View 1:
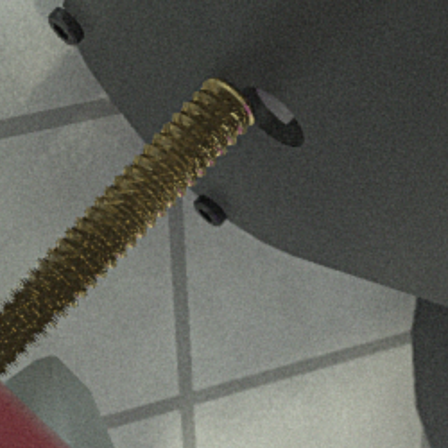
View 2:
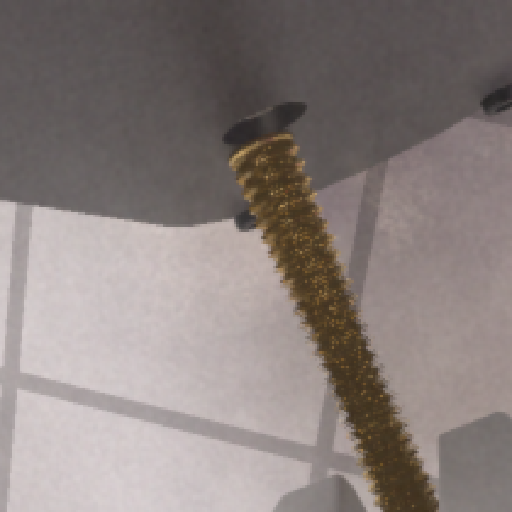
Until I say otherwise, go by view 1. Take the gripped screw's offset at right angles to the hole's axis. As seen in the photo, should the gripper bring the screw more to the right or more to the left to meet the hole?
It should bring it more to the right.
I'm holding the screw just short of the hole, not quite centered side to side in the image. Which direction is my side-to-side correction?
Rightward.
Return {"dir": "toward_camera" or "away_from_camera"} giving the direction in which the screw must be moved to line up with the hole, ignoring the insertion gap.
{"dir": "toward_camera"}
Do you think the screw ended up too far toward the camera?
No
